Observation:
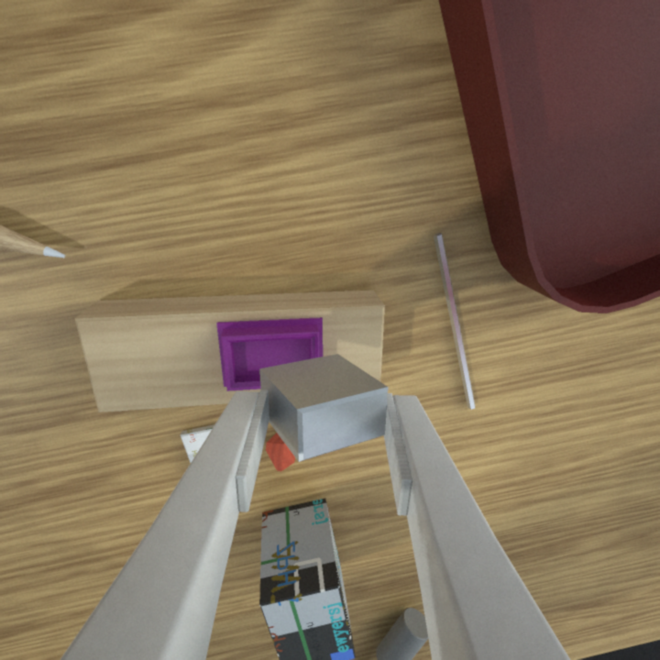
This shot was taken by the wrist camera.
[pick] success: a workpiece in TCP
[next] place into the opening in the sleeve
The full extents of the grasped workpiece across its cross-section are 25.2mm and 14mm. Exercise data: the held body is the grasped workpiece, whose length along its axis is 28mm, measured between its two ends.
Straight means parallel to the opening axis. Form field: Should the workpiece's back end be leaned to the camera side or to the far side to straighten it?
The back end should be leaned 4.7° to the far side.
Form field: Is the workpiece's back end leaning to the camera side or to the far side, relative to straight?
The back end leans 4.7° to the camera side.
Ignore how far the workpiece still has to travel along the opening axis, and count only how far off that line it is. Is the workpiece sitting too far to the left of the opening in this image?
No
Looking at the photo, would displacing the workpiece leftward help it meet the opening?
Yes
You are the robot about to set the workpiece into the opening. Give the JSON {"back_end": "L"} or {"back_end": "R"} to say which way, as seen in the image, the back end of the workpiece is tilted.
{"back_end": "R"}
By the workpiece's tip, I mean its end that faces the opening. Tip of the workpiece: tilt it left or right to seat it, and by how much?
Right by 20.4°
